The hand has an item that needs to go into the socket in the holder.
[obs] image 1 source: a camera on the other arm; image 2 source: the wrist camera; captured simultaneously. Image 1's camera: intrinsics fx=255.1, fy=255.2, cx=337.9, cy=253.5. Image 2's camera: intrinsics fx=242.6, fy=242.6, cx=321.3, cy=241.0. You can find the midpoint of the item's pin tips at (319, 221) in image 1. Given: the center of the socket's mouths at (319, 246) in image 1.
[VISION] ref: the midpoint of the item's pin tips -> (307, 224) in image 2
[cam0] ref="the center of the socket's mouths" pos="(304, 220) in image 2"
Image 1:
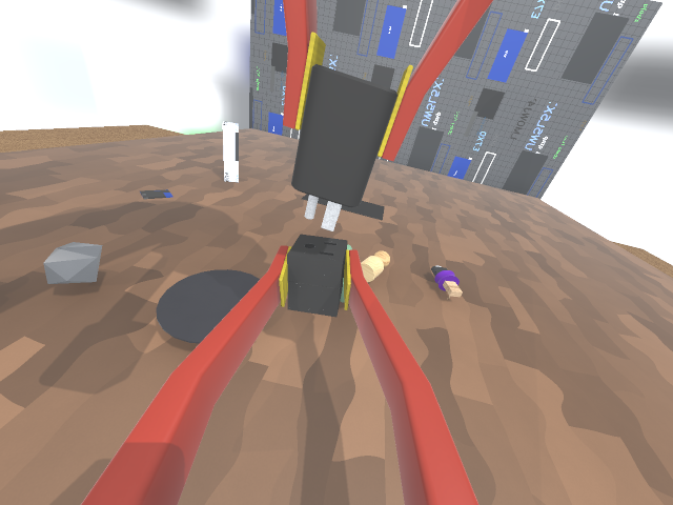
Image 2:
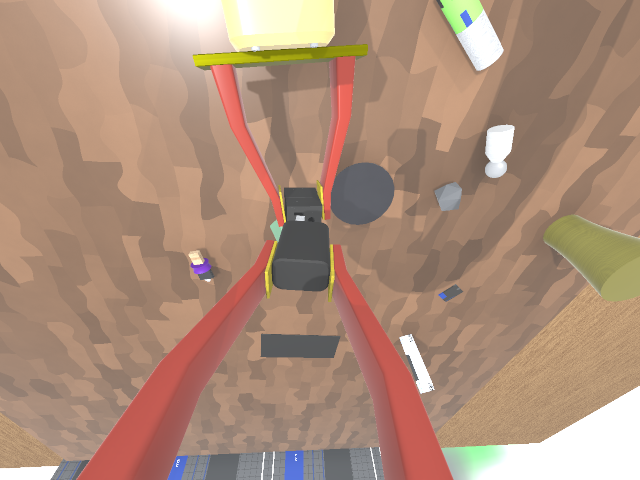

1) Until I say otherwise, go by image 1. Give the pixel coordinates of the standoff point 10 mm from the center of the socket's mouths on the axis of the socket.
(320, 230)
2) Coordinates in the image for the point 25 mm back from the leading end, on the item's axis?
(332, 173)
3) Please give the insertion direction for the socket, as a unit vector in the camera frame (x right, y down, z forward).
[-0.08, 0.88, 0.47]
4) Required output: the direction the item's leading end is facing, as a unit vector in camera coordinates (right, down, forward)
[-0.27, 0.81, 0.52]
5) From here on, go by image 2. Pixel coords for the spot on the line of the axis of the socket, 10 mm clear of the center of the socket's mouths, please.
(306, 226)
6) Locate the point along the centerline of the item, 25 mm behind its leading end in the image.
(304, 241)
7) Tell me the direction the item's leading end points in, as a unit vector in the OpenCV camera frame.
[0.01, -0.54, 0.84]
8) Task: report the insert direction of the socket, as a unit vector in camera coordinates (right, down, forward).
[-0.18, -0.59, 0.79]
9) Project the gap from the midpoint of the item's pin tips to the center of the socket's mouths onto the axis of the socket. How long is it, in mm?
18.8 mm
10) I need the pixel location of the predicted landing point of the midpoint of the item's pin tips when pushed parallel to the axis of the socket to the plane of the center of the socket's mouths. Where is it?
(303, 212)
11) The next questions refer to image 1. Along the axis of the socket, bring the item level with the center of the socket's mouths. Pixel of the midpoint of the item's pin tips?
(318, 253)
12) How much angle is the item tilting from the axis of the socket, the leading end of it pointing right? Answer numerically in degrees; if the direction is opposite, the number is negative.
-10.6
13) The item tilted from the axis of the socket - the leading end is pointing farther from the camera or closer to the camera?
farther
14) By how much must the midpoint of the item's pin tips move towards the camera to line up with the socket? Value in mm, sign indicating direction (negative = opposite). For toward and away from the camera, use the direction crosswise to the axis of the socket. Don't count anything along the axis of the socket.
-8.1
